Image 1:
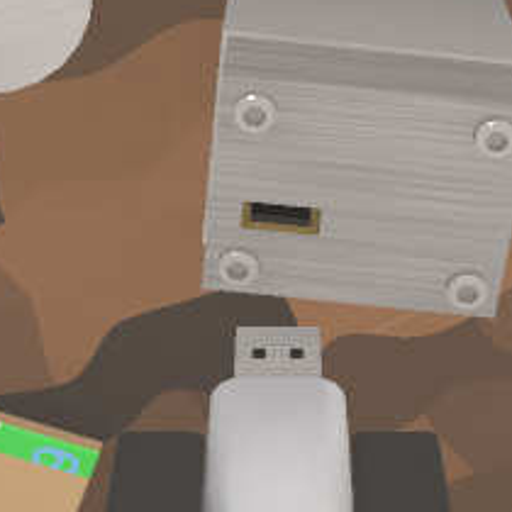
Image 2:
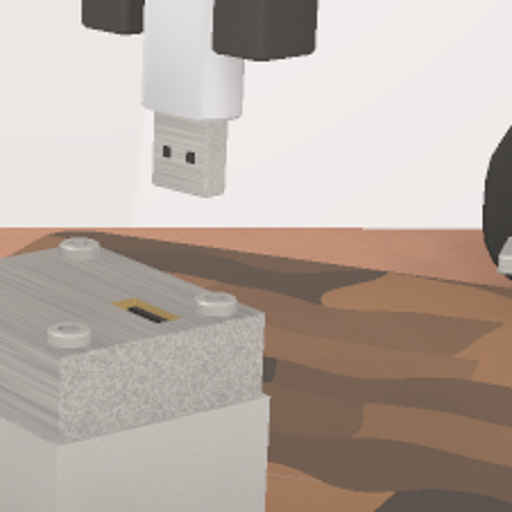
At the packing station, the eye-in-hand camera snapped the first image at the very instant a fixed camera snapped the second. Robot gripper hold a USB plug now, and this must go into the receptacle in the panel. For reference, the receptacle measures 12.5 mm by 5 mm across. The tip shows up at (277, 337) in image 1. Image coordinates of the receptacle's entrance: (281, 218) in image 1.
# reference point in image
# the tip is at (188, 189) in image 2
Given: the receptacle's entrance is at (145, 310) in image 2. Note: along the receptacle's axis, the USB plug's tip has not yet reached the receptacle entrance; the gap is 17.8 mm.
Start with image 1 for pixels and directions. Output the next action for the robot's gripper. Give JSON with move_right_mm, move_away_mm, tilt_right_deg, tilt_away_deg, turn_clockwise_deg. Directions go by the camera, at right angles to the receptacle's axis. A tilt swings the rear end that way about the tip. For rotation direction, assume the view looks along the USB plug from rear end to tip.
{"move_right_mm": -0.2, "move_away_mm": -8.2, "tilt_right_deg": -2, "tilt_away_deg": -2, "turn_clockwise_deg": 6}
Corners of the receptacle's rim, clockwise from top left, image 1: (243, 201), (322, 209), (318, 236), (240, 228)
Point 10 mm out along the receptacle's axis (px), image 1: (279, 257)
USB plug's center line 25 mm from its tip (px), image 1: (277, 478)
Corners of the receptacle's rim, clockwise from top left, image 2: (109, 303), (134, 297), (182, 317), (156, 323)
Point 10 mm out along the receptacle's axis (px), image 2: (147, 248)
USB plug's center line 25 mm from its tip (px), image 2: (194, 25)
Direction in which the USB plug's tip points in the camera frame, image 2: [0.00, 0.93, 0.37]
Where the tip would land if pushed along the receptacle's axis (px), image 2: (184, 300)
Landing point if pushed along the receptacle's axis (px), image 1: (280, 262)
